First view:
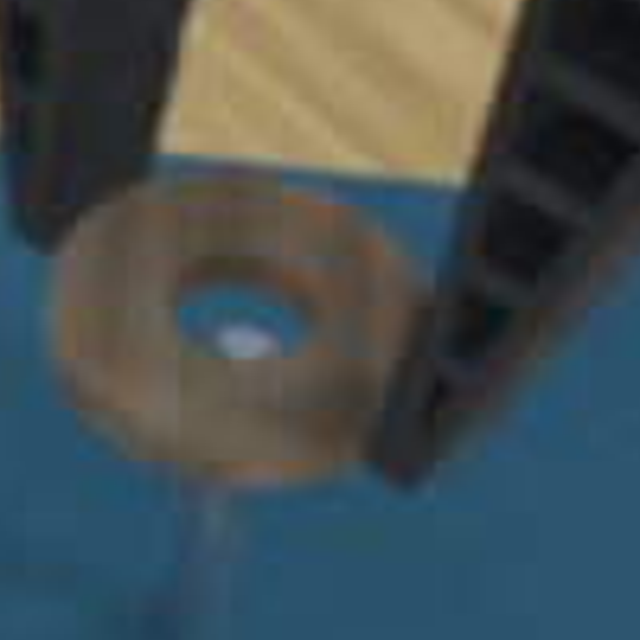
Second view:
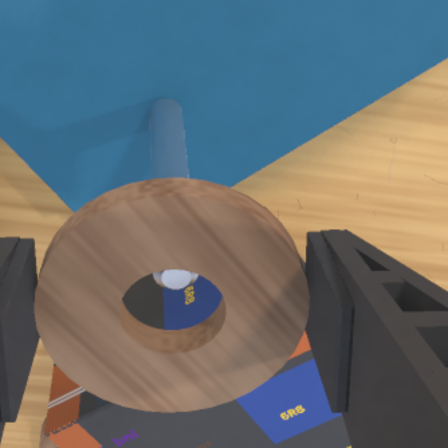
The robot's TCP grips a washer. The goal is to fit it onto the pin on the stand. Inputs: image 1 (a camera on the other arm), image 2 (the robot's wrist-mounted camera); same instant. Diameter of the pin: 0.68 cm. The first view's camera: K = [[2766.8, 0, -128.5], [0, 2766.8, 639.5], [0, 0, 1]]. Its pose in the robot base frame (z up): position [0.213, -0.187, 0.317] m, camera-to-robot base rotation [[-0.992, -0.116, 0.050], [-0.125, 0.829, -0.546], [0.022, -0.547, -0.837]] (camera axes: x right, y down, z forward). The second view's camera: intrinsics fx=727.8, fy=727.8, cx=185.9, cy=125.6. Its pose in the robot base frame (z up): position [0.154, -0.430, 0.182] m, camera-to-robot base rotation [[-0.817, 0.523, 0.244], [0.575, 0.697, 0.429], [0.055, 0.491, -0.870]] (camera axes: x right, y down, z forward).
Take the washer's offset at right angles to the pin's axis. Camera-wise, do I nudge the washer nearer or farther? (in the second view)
nearer
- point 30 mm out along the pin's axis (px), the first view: (289, 137)
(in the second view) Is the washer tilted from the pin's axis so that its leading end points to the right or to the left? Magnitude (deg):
right, 1.0 degrees
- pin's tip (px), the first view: (245, 345)
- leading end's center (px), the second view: (172, 290)
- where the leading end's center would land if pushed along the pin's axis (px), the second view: (171, 284)
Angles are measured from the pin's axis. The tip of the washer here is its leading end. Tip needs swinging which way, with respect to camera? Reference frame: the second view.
Toward the camera.
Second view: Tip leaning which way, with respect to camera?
Away from the camera.
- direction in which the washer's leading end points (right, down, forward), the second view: [-0.04, -0.44, 0.90]
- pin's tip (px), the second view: (176, 277)
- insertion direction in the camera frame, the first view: [-0.02, 0.55, 0.84]
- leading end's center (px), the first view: (234, 341)
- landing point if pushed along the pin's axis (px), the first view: (232, 348)
